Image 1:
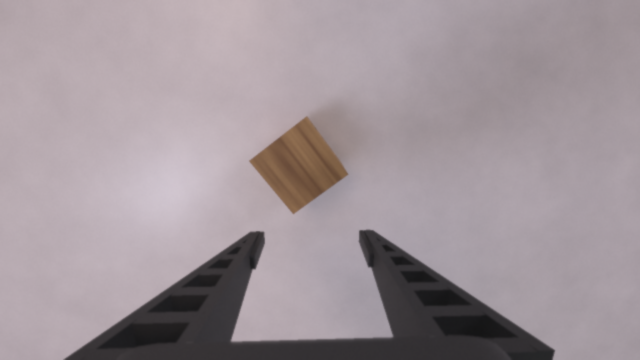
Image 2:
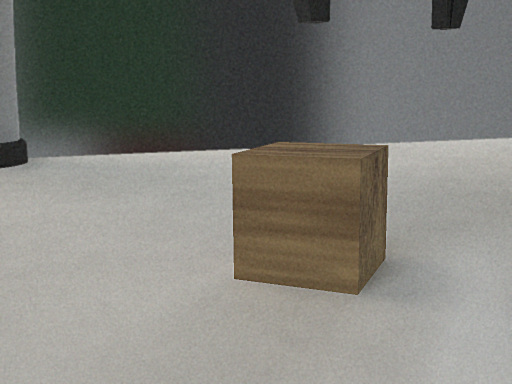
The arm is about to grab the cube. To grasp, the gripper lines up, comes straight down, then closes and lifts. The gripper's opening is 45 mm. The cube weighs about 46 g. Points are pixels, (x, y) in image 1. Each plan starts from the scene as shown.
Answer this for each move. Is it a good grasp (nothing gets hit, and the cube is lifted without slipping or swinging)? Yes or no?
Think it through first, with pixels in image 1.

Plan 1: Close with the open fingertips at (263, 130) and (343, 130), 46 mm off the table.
Way in: clear.
Between the pads: nothing. They close 4 mm short of it.
Answer: No

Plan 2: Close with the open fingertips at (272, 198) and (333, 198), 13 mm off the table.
Way in: clear.
The fingers overlap it by 30 mm from their tips.
They meet a corner or a slope.
That's too steep for friction to hold.
Answer: No
